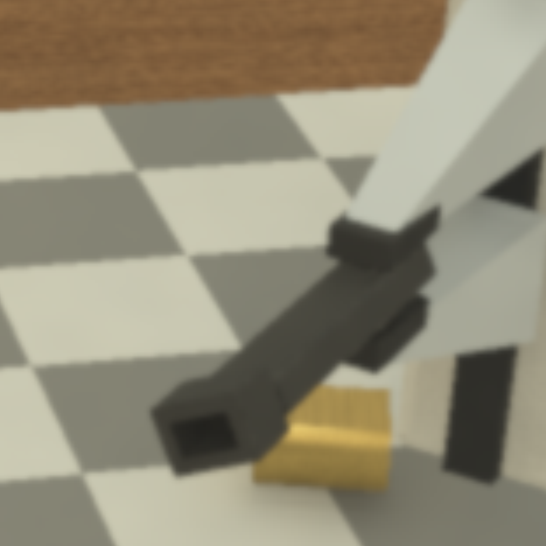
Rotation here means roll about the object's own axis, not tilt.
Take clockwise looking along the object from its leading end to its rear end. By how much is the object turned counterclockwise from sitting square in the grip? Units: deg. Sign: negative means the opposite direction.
28
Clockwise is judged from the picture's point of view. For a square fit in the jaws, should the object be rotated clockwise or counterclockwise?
clockwise
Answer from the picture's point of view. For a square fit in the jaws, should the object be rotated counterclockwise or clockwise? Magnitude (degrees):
clockwise, 28°
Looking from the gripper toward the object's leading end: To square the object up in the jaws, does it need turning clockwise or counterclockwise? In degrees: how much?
counterclockwise, 28°
